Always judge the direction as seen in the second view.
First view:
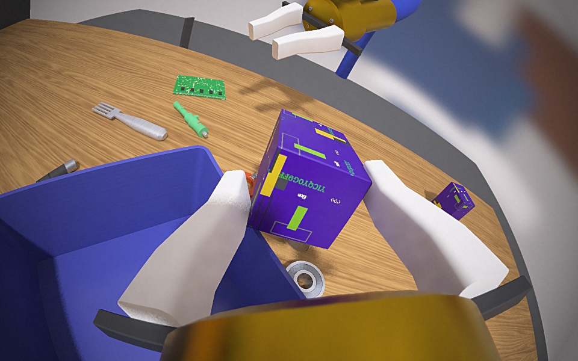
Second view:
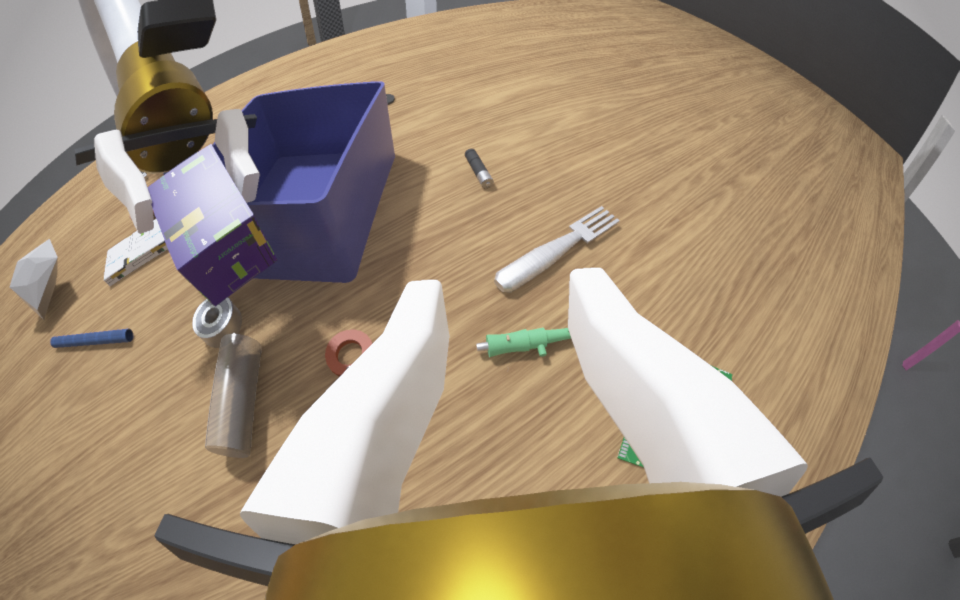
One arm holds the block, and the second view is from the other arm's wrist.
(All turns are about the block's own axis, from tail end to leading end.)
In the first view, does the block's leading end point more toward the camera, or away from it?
away
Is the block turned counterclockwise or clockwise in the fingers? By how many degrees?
26.6° counterclockwise
